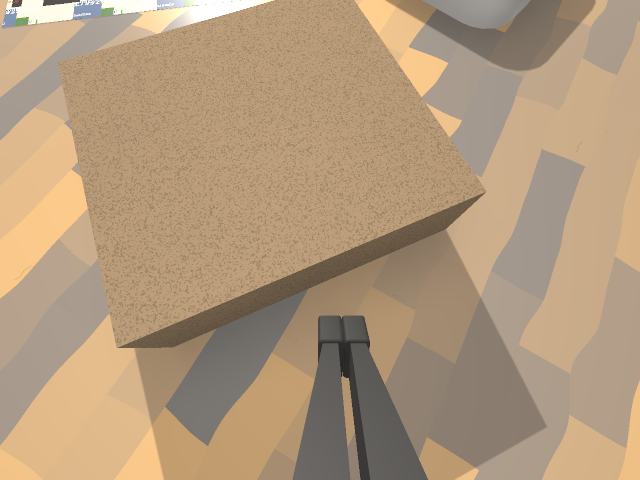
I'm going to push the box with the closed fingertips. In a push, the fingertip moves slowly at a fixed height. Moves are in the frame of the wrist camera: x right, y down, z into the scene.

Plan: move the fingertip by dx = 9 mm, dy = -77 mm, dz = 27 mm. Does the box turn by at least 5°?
Yes

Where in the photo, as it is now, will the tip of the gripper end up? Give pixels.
(354, 169)

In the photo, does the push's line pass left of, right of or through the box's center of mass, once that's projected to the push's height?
Right of it
